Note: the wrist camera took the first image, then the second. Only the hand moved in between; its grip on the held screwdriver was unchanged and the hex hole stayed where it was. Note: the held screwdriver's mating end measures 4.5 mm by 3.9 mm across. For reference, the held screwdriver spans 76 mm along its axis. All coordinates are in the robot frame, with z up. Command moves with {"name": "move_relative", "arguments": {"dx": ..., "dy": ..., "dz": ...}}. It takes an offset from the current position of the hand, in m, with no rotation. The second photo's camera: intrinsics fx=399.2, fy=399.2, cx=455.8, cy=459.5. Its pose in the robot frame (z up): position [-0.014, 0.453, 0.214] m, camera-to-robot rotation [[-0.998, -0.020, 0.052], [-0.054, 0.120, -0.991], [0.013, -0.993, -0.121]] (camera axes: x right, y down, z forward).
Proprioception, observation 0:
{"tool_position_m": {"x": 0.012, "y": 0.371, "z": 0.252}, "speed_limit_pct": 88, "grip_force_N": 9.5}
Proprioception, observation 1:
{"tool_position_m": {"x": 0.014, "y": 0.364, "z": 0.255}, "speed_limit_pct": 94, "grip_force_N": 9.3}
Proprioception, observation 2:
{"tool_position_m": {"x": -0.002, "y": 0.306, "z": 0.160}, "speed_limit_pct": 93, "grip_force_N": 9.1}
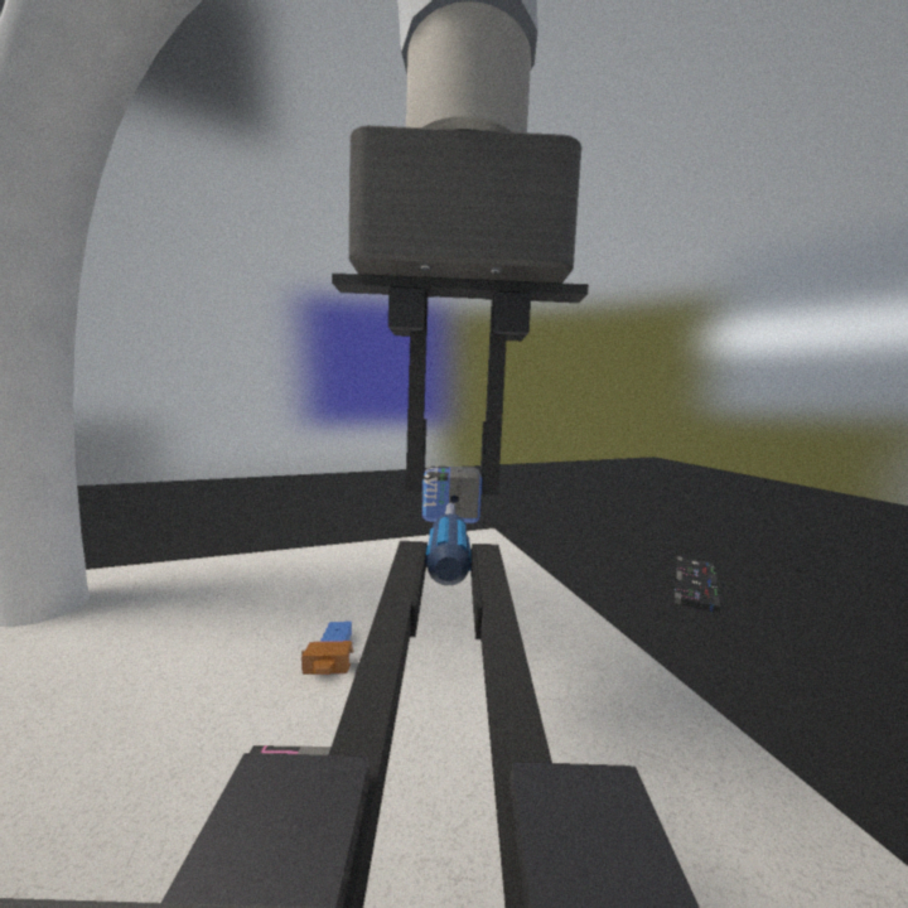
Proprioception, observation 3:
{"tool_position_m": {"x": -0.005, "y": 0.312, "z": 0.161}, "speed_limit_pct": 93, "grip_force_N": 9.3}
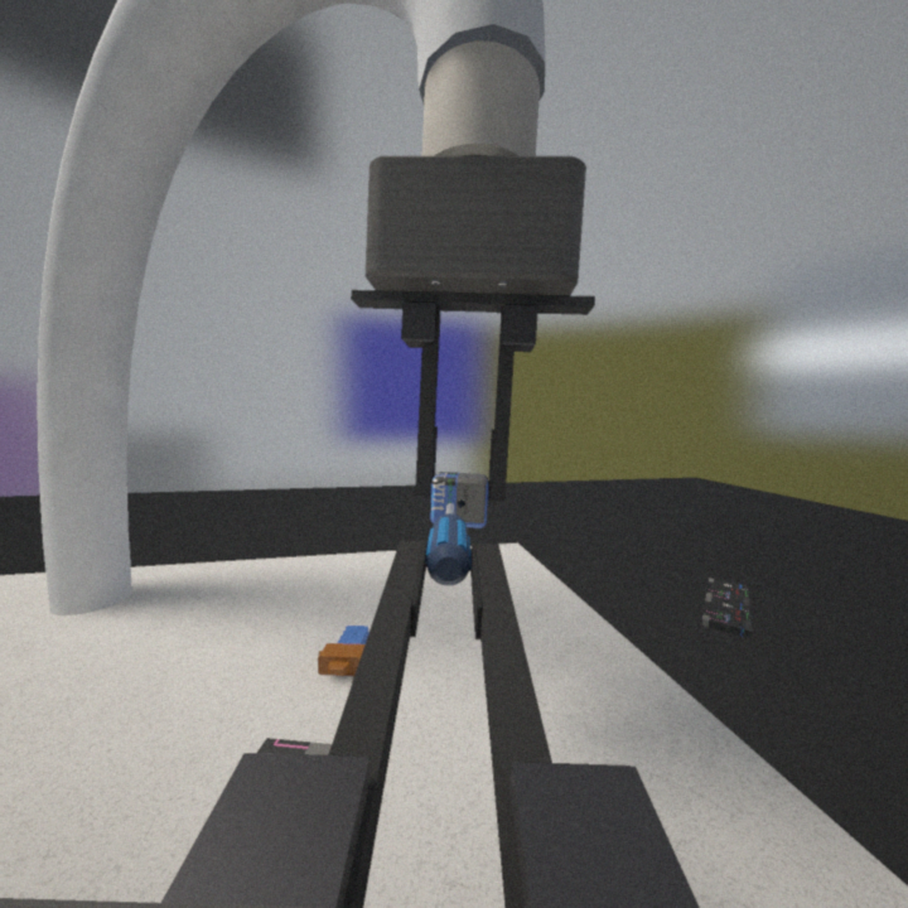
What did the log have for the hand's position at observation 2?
{"x": -0.002, "y": 0.306, "z": 0.160}
